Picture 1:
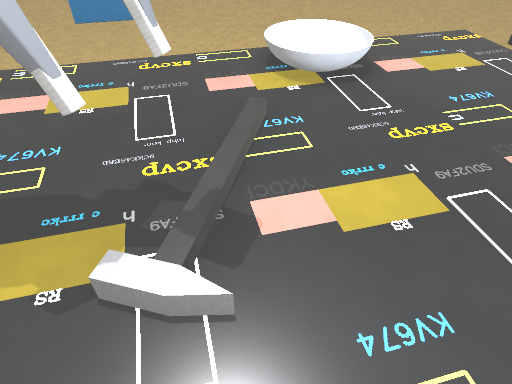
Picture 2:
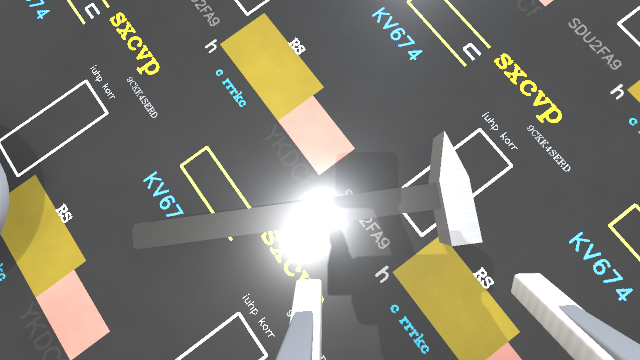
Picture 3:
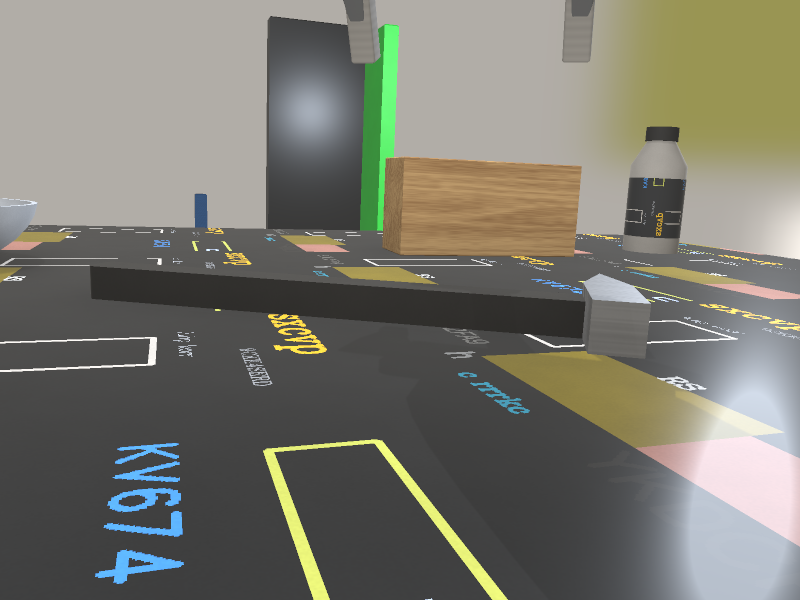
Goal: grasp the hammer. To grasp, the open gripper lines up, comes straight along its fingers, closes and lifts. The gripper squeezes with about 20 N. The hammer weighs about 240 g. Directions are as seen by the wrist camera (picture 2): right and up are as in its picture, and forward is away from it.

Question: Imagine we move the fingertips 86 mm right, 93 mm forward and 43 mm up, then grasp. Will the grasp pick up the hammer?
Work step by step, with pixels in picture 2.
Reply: Open fingertips: (440, 174) and (535, 171)
Their height above the table: 13 mm
Way in: a finger hits the hammer at (439, 184).
Answer: No

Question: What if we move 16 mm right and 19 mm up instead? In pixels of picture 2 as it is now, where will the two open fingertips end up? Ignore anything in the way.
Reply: (364, 236) and (555, 229)

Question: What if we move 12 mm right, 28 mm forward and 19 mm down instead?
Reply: (348, 303) and (494, 300)

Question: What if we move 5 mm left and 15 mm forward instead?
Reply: (309, 274) and (472, 269)

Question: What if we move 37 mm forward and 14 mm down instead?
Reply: (321, 284) and (456, 281)

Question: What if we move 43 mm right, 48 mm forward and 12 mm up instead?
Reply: (400, 229) and (526, 225)

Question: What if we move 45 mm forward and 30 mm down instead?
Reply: (321, 309) and (448, 306)

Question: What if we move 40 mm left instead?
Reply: (212, 288) and (399, 283)

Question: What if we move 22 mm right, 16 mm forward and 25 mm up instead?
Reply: (373, 212) and (536, 207)
